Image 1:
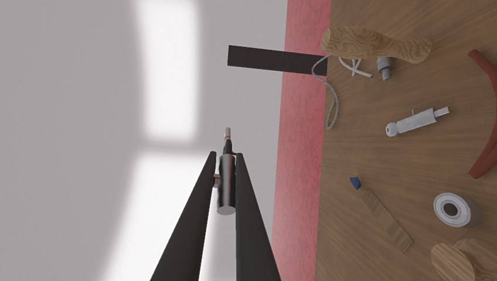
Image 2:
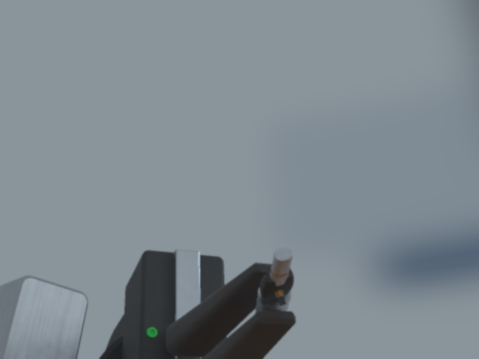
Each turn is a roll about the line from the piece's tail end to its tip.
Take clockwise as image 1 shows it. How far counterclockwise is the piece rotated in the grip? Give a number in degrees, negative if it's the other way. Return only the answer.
-15

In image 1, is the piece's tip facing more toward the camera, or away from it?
away

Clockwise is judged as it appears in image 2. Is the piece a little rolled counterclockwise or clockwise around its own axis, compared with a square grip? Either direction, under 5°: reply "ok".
counterclockwise
